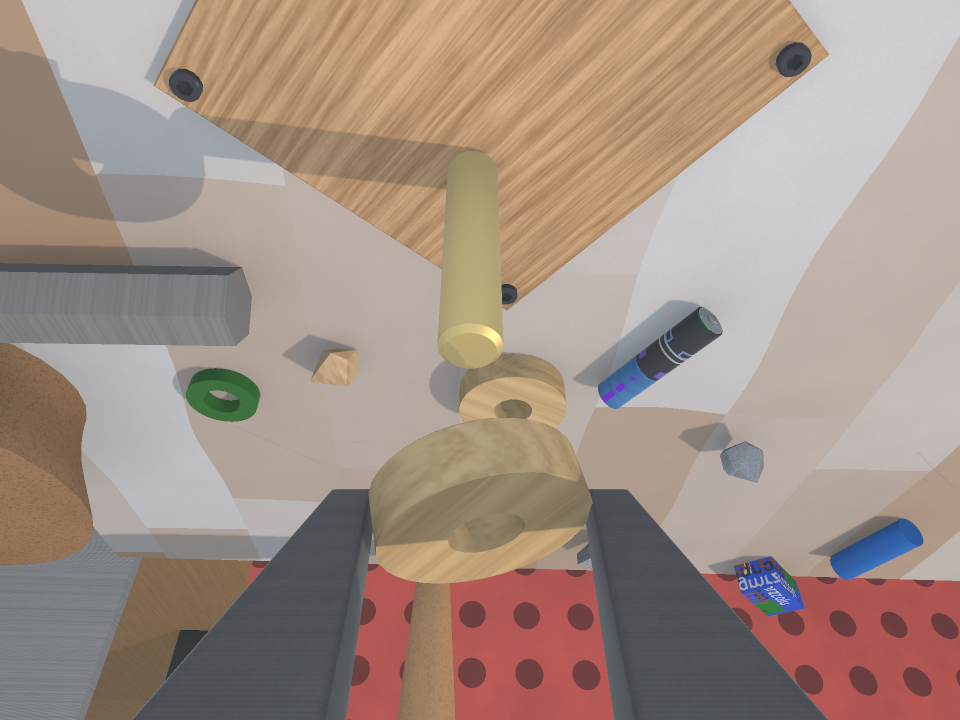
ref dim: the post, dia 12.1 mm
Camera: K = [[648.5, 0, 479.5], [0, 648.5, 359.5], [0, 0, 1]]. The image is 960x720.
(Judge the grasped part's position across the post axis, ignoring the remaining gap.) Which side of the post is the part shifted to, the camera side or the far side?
The far side, 9.9 mm.
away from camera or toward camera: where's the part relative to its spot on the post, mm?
away from camera, 9.9 mm
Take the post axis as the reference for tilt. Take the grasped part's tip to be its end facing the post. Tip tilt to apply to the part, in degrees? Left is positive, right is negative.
-13°
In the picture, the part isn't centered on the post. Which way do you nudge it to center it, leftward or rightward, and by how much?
Leftward, 0.7 mm
